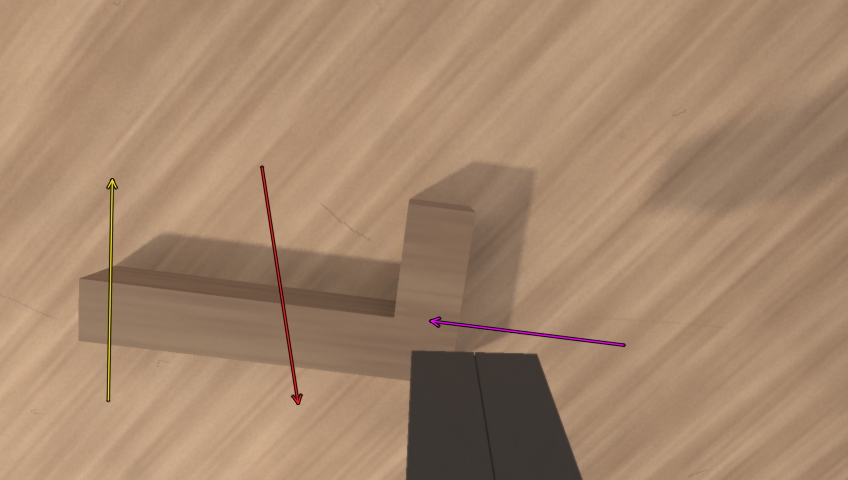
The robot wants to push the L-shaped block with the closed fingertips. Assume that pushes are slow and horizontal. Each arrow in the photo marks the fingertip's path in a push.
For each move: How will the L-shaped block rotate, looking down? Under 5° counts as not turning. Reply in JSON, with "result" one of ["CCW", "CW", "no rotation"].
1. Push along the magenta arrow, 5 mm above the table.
{"result": "no rotation"}
